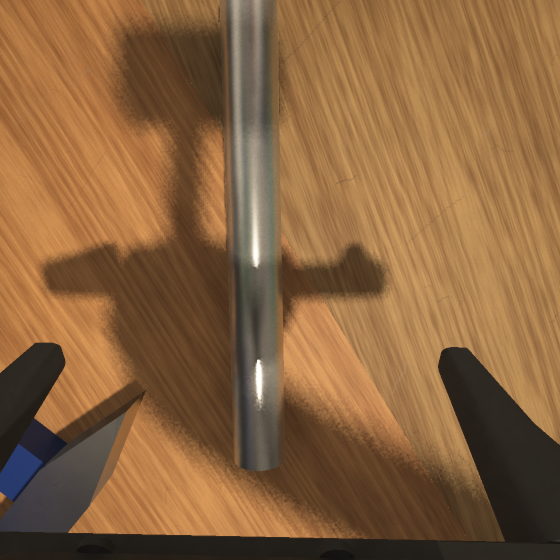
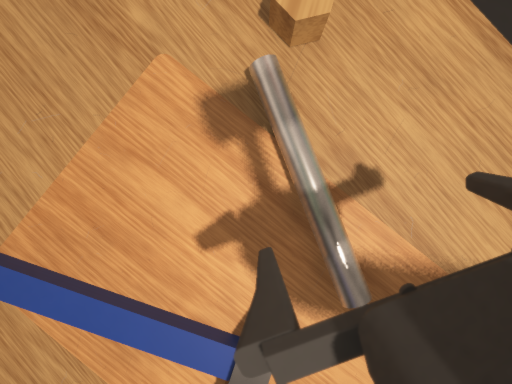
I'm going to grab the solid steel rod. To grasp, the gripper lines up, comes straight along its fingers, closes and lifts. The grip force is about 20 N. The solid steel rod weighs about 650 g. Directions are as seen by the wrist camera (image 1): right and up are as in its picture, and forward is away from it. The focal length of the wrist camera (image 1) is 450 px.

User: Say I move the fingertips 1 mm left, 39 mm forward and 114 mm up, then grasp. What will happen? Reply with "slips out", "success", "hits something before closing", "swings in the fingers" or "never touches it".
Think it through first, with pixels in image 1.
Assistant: Open fingertips: (114, 8) and (397, 7)
Their height above the table: 41 mm
Way in: clear.
Between the pads: nothing. They close 18 mm short of it.
Answer: never touches it
